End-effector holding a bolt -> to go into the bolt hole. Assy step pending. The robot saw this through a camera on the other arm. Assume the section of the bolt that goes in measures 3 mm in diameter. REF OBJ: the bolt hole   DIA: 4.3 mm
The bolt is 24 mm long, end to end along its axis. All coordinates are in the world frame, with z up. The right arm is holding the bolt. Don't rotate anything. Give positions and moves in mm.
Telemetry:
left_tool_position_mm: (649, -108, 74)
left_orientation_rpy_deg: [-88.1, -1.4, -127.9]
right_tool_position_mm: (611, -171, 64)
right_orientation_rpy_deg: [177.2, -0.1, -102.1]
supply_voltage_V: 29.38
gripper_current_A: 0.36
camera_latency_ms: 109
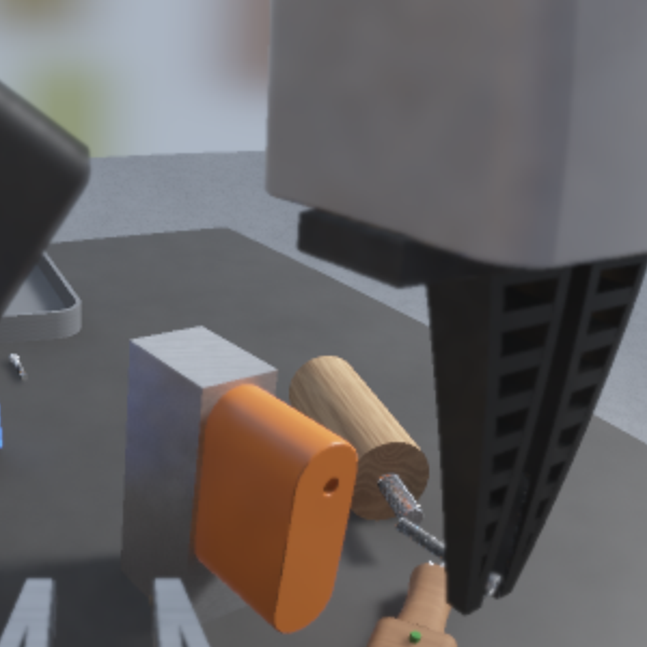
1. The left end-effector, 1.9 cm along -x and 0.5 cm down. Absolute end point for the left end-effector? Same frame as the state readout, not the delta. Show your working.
Now at (649, -108, 74)
Move by (-19, 0, -5)
x: 649 - 19 = 630
y: -108 + 0 = -108
z: 74 - 5 = 69
Answer: (630, -108, 69)

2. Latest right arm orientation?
[177.2, -0.1, -102.1]
